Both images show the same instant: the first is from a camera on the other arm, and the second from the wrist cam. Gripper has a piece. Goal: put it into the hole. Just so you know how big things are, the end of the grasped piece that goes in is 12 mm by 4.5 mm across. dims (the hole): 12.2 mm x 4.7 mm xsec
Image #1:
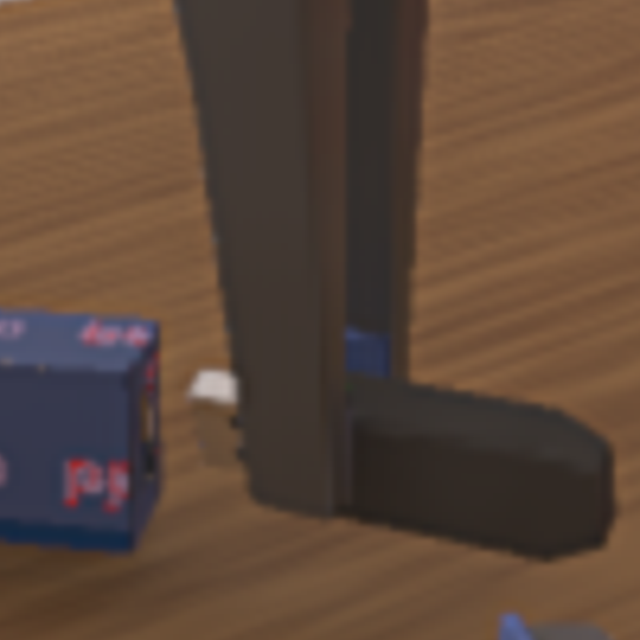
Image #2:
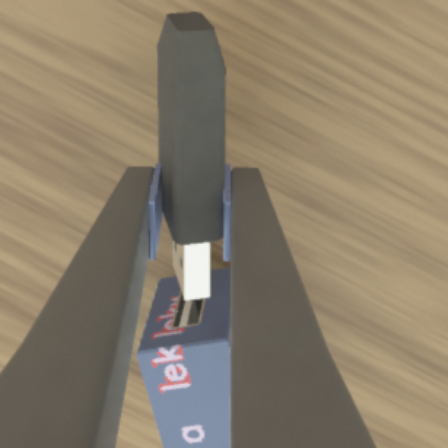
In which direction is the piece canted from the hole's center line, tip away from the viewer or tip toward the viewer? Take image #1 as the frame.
Away
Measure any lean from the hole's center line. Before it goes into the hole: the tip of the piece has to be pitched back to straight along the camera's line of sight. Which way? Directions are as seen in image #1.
Toward the lens
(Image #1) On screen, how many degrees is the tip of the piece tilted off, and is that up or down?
6°, up
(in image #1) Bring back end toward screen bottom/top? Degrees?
Toward screen top, 6°
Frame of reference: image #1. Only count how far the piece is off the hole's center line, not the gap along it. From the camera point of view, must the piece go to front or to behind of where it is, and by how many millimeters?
To behind, 4 mm
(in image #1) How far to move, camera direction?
4 mm away from the camera.
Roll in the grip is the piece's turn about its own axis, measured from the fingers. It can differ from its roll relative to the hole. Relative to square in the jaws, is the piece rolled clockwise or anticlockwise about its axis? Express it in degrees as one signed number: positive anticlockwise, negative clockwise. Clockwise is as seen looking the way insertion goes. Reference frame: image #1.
14
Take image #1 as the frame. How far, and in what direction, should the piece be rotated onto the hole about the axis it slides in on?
19 degrees clockwise
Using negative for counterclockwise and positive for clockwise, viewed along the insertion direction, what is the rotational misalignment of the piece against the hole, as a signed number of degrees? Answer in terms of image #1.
-19°
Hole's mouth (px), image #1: (147, 435)
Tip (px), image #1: (202, 417)
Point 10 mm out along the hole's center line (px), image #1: (227, 442)
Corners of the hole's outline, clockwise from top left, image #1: (150, 382), (152, 472), (144, 489), (141, 397)
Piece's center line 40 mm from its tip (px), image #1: (530, 481)
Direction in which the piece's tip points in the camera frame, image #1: [-0.85, -0.13, 0.50]
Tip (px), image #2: (190, 281)
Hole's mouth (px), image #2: (190, 305)
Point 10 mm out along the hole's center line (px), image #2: (177, 258)
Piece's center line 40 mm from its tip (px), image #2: (190, 69)
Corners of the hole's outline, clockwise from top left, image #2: (182, 289), (206, 285), (198, 323), (173, 327)
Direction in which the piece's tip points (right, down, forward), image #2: [-0.01, 0.97, 0.24]
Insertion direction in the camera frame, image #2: [0.23, 0.95, 0.22]
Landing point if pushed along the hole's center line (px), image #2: (200, 317)
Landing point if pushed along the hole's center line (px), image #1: (141, 412)
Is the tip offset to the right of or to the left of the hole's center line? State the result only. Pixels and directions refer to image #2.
Right
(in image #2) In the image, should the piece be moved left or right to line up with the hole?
Left
